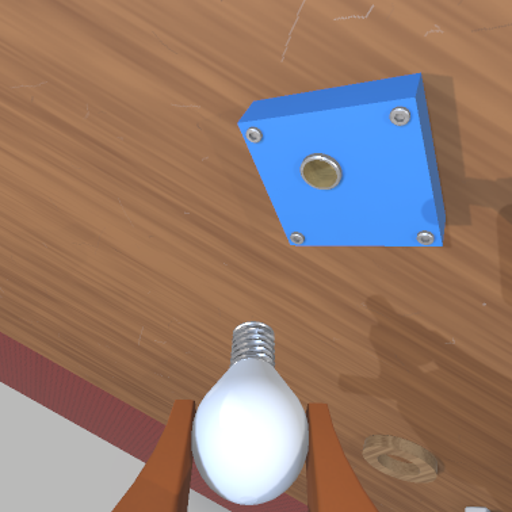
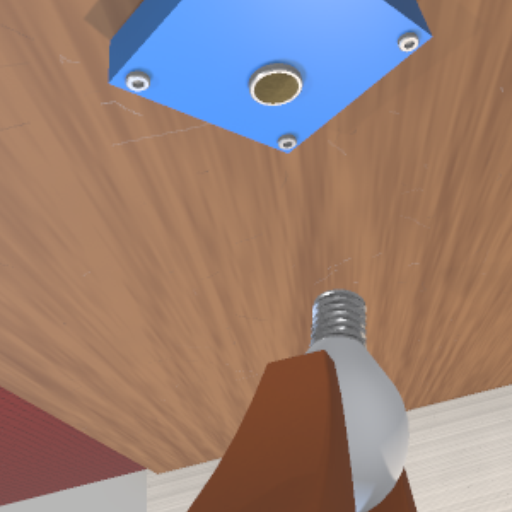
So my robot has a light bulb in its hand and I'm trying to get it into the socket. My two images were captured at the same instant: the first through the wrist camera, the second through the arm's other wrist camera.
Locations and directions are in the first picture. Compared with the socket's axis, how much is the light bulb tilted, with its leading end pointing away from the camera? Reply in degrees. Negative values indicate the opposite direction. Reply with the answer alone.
+11
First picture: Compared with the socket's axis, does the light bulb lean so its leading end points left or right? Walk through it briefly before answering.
Leading end at (253,333)
30 mm back along its center line: (250,444)
If it were straight, that would be at (206,441)
The difference has a component of 40.2 px right
At about 4.38 px/mm, that's 40.2 / 4.38 = 9.2 mm
Its tail end leans asin(9.2 / 30) = 18° that way, so its leading end points left
Answer: Left
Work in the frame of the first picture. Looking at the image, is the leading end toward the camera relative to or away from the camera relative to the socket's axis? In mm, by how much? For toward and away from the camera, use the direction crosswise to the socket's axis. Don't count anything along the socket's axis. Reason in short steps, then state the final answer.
The first picture: leading end at (253,333), socket at (319,174)
The second picture: leading end at (339,304), socket at (276,88)
Let g be the gap along the axis, d the offset away from the first picture's camera, and s the offset to the right in the first picture
s ≈ 0.9 mm
In the first picture it looks 48.1 mm out along the axis: 0.66 g + 0.75 d = 48.1
In the second picture it looks 4.2 mm across the axis (right is positive): 0.99 d - 0.13 s = 4.2
Solving: g = 67.9 mm, d = 4.4 mm
Answer: Away, 4.4 mm
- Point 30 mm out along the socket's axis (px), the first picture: (295,229)
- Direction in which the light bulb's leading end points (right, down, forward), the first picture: [0.01, -0.59, 0.80]
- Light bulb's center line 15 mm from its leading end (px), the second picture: (337,367)
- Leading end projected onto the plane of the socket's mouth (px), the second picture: (290,82)
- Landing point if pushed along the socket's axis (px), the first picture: (318,183)
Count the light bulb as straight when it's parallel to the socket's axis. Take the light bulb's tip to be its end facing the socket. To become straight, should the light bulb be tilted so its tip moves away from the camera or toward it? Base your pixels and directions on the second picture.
It should be tilted so its tip moves toward the camera.
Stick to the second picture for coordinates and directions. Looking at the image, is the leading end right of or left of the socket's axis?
Right
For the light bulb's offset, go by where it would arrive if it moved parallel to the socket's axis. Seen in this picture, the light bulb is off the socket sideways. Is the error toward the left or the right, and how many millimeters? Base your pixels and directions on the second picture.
Toward the right, 4.2 mm
